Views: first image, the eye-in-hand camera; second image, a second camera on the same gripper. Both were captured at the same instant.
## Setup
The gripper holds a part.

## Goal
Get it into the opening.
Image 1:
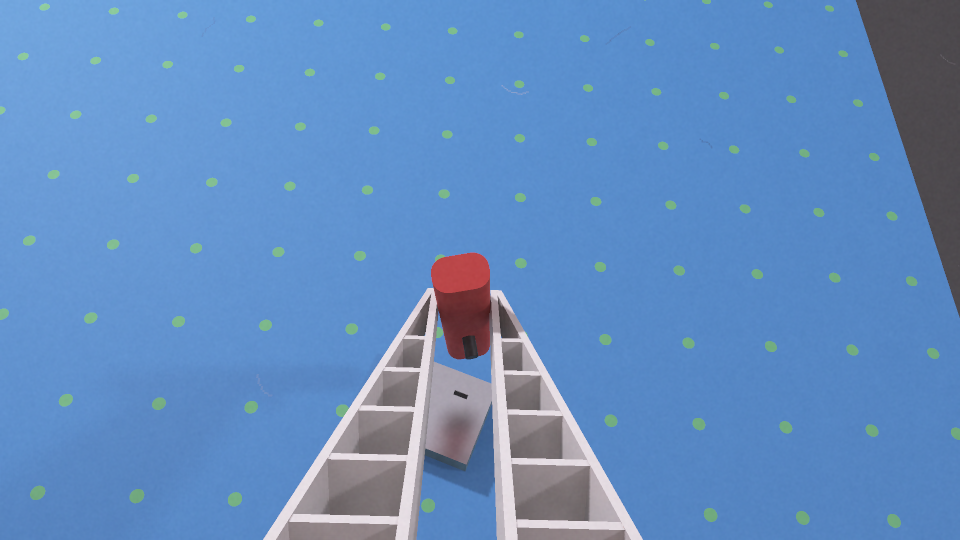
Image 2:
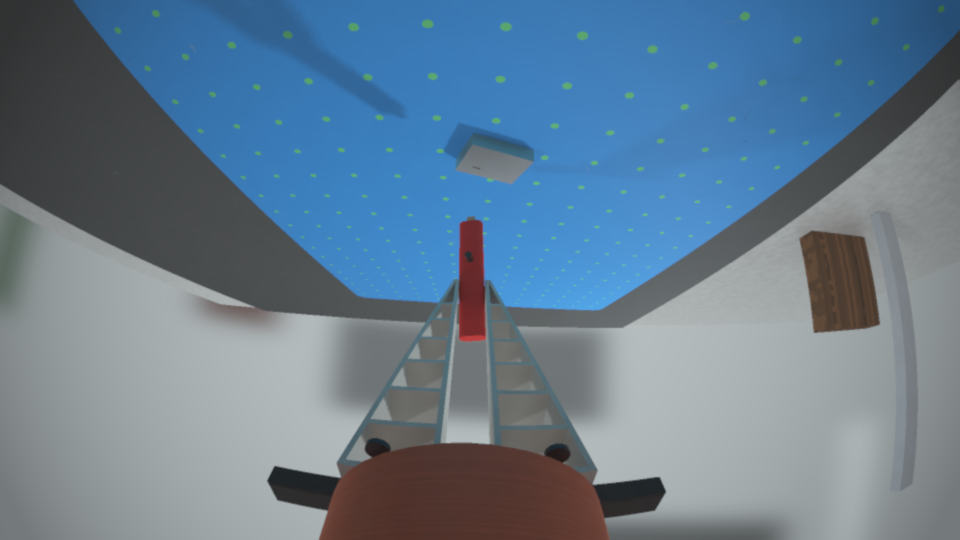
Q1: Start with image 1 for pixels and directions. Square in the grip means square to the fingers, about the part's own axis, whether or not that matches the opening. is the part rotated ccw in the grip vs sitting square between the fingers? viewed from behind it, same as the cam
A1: yes
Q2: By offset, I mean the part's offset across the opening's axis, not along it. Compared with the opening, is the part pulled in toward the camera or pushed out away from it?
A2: Pushed out
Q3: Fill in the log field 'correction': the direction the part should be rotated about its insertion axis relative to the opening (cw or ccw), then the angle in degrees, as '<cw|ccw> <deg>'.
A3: cw 31
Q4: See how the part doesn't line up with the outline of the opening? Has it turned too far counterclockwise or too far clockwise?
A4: counterclockwise
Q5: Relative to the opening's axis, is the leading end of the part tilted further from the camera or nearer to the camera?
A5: further
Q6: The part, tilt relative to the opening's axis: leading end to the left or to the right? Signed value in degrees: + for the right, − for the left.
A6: 3
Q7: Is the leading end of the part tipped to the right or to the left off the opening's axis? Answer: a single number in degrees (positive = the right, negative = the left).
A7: 3
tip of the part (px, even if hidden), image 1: x=468, y=348
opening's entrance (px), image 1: x=460, y=394
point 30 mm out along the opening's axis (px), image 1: x=464, y=358
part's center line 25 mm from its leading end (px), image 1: x=466, y=326
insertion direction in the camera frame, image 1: [-0.06, 0.50, 0.86]
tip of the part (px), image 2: x=471, y=216
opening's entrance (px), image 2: x=476, y=168
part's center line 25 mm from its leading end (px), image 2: x=471, y=256
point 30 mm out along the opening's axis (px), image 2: x=473, y=214
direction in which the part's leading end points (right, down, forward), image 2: [-0.02, -0.88, 0.47]
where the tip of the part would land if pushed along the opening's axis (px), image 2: x=474, y=171
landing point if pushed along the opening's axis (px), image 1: x=464, y=384
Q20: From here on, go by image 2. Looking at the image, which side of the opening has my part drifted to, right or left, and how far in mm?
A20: Left, 1 mm
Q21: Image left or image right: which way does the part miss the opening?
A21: Image left
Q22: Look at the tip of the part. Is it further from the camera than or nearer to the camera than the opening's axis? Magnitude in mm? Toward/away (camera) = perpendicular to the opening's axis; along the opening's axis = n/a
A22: 4 mm further
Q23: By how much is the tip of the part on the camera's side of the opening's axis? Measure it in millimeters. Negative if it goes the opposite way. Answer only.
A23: -4
